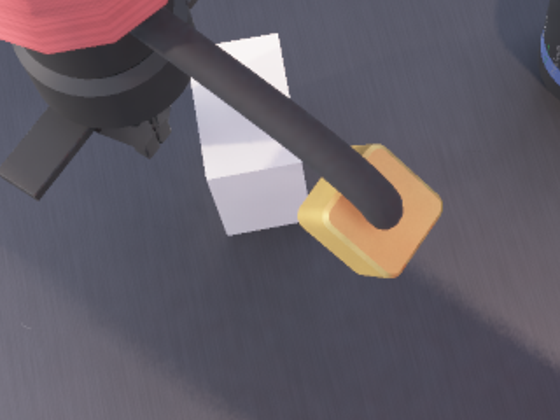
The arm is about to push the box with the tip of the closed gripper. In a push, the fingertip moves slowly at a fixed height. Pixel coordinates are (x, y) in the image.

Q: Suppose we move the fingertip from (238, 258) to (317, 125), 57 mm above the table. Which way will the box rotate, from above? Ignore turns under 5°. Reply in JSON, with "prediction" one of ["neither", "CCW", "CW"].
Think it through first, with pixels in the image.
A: In the image, it goes mostly up.
The center of mass is at (251, 138). Projected to the push's height, it's at (247, 121).
The push's line passes right of the center of mass.
Pushing up, right of the center of mass, turns it counterclockwise.
Answer: {"prediction": "CCW"}
